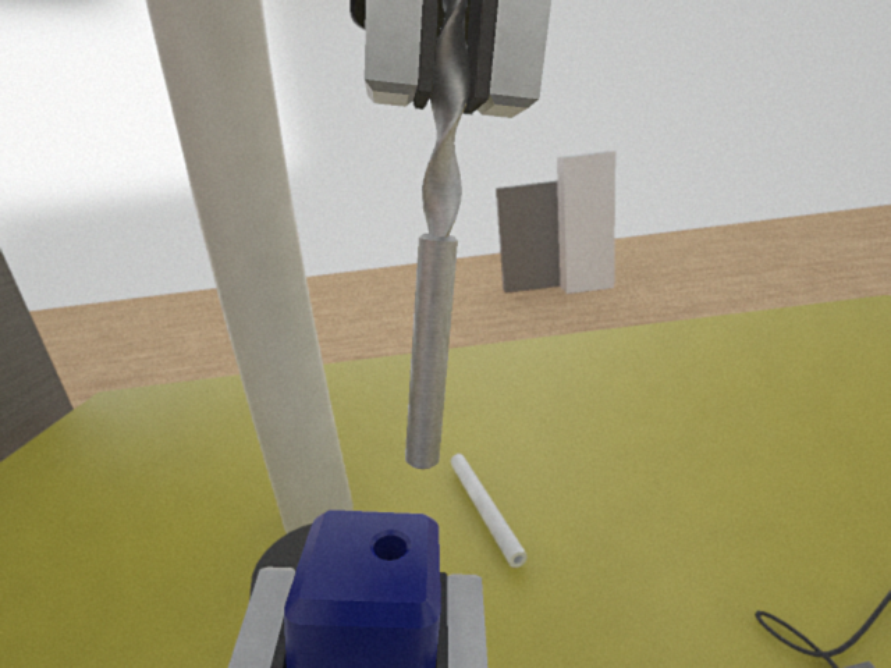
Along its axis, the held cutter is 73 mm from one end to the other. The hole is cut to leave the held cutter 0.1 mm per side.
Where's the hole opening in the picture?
[390, 544]

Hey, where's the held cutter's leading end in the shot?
[422, 461]

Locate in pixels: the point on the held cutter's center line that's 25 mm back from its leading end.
[434, 295]

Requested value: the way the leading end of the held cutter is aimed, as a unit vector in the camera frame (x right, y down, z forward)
[-0.08, 0.96, 0.28]

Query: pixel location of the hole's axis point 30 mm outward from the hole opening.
[398, 368]

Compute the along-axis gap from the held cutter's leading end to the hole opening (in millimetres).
15.1

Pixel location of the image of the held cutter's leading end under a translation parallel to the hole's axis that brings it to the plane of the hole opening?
[416, 543]

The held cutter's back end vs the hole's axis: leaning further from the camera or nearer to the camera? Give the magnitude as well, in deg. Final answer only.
3° further

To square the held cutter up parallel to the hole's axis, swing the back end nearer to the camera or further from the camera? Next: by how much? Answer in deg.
3° nearer

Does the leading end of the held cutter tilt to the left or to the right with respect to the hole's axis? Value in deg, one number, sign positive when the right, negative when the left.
0
